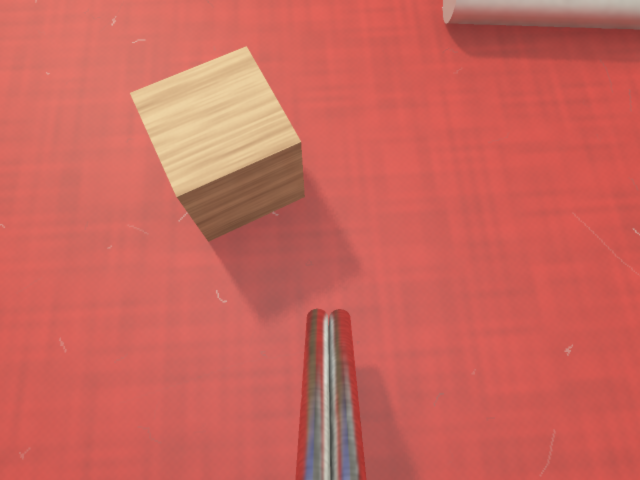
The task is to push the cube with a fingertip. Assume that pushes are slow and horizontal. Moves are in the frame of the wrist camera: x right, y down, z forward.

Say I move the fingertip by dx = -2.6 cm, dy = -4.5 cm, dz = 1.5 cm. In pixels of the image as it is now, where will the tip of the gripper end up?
(249, 195)

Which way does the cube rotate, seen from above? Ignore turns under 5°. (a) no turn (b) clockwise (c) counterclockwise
a
